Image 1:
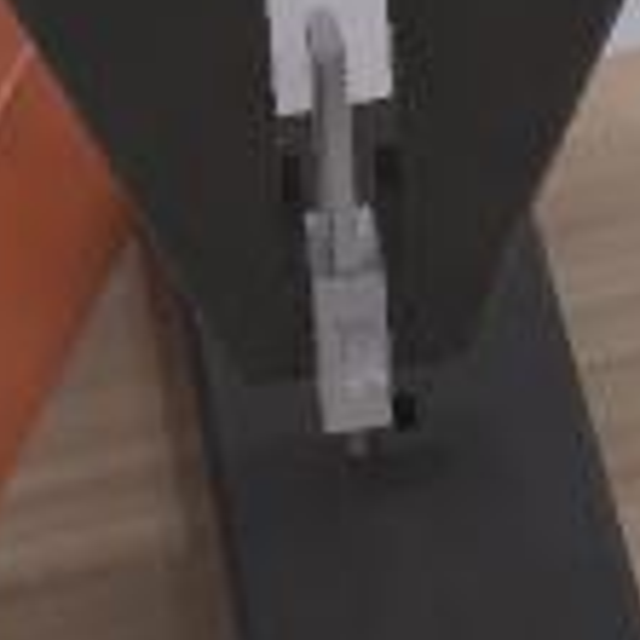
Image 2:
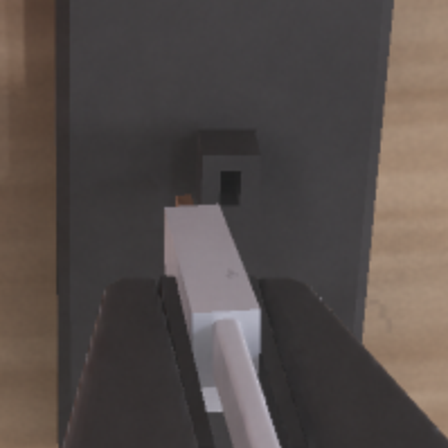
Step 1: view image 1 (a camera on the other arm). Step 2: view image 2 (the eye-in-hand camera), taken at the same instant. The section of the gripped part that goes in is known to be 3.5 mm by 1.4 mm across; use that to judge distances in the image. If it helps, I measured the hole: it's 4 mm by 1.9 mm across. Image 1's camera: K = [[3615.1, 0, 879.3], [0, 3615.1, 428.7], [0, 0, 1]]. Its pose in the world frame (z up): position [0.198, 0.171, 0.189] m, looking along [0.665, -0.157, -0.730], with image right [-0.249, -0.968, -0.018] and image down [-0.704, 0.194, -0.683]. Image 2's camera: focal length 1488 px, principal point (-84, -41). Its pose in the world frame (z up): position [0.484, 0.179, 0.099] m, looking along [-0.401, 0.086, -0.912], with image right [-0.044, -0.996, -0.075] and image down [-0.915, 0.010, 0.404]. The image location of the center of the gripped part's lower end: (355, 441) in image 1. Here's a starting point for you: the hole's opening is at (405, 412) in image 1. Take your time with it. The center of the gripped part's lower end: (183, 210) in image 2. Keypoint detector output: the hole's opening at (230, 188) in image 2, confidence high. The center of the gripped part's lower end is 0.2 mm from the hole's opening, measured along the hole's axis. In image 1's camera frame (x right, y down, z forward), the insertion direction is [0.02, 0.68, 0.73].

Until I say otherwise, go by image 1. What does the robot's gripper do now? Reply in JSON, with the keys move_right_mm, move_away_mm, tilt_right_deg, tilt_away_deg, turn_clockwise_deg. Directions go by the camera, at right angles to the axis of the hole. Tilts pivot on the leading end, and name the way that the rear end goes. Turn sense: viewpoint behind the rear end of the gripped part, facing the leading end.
{"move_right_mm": 4.4, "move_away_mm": 2.4, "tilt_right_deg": -4, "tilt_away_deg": -1, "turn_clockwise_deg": 2}
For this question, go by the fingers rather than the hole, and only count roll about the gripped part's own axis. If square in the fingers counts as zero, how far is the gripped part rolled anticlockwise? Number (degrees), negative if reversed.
4
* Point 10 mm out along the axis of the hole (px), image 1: (390, 326)
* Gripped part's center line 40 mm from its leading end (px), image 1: (327, 56)
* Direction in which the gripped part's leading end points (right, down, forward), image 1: [-0.05, 0.71, 0.70]
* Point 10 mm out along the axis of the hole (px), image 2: (243, 249)
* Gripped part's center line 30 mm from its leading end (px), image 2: (246, 416)
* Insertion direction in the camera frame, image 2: [0.07, -0.40, 0.91]
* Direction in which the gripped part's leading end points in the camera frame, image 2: [0.00, -0.38, 0.92]
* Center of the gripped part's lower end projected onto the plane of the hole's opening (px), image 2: (183, 208)
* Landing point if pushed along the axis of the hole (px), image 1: (355, 443)
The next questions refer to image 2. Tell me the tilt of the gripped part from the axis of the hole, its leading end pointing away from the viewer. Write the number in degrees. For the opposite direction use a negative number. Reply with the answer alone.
0
